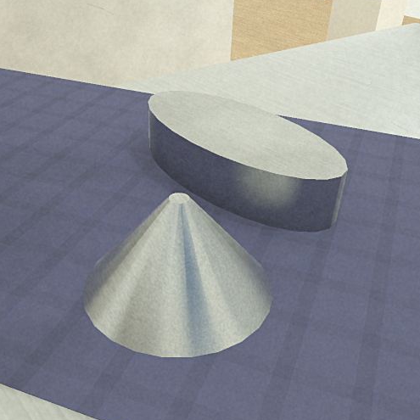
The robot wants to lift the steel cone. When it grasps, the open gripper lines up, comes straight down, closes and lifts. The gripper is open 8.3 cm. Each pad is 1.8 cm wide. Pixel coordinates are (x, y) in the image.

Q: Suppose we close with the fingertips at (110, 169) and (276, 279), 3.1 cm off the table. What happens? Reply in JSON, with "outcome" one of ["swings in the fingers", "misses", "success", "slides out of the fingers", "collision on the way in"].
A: {"outcome": "slides out of the fingers"}
